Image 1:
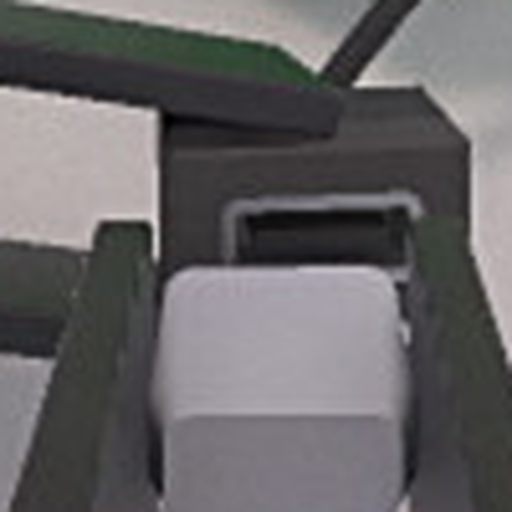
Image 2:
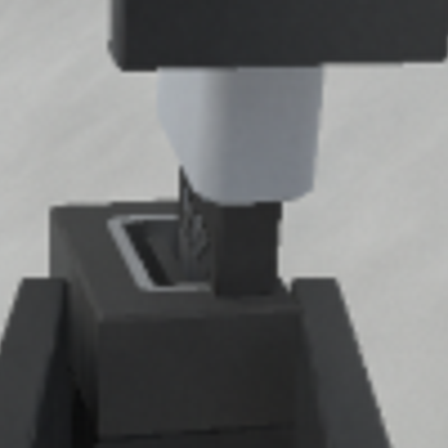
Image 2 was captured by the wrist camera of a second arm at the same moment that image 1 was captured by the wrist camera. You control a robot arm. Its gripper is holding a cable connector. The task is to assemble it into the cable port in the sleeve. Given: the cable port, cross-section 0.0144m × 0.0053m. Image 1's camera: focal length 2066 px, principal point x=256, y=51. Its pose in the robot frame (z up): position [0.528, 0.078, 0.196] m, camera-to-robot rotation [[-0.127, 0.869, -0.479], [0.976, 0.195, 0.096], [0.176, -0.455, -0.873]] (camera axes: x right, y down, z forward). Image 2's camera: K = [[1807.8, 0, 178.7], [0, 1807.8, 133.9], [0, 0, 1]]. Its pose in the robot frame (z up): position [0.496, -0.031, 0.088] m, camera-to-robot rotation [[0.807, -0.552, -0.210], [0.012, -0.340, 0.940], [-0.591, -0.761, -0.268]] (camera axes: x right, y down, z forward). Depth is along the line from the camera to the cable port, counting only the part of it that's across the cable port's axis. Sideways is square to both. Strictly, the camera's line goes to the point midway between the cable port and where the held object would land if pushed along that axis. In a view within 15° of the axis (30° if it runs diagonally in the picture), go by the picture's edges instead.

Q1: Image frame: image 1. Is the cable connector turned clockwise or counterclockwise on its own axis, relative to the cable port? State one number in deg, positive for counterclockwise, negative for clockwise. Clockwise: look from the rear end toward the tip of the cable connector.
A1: 0

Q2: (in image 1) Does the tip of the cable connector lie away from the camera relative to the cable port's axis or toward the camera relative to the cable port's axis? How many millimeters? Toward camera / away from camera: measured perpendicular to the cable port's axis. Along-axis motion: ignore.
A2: 2 mm away

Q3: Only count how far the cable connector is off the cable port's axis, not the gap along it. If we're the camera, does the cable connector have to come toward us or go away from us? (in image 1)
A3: toward us

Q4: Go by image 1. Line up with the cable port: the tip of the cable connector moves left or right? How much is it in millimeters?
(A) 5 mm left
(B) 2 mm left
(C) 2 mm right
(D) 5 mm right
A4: D

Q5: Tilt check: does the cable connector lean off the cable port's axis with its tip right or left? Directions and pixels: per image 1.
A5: right

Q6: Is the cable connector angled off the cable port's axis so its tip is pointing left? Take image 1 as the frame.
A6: no
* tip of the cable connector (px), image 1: x=280, y=288
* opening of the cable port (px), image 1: x=323, y=240
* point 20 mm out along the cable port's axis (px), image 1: x=359, y=314
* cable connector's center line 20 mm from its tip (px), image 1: x=281, y=372
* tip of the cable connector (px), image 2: x=223, y=255
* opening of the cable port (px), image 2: x=168, y=251
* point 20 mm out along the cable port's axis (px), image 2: x=174, y=9
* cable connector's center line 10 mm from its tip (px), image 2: x=232, y=139
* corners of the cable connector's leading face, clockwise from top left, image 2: x=175, y=217, x=232, y=215, x=275, y=296, x=214, y=299
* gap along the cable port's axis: 1 mm
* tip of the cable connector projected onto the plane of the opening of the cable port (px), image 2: x=223, y=265
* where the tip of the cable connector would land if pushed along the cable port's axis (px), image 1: x=279, y=285

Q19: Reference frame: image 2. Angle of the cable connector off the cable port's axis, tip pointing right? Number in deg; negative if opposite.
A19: -2
